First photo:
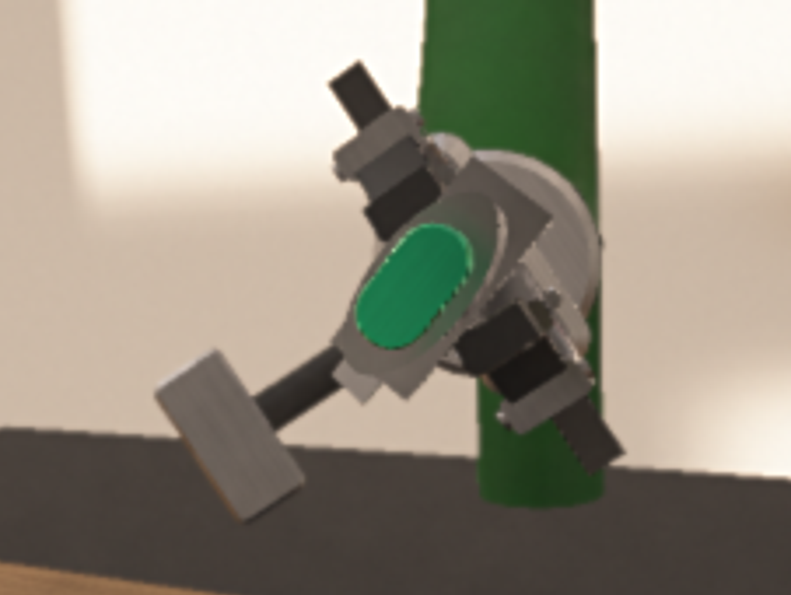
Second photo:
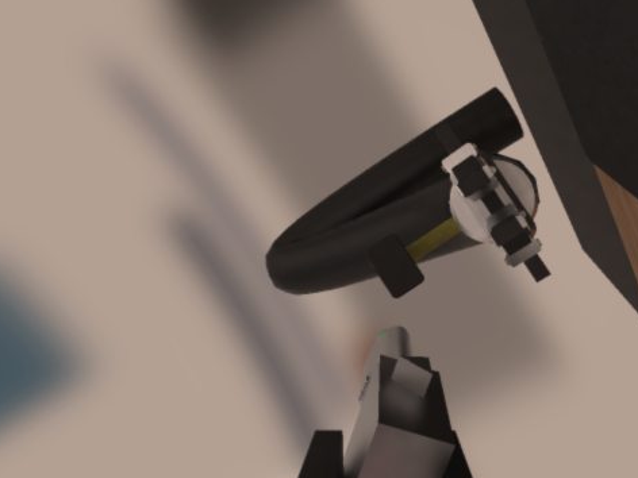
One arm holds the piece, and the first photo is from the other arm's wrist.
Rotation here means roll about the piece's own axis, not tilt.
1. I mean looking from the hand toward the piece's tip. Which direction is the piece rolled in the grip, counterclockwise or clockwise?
clockwise
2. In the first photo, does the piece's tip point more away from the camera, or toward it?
toward
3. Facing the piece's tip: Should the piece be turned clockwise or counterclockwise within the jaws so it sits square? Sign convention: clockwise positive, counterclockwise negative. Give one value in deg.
18
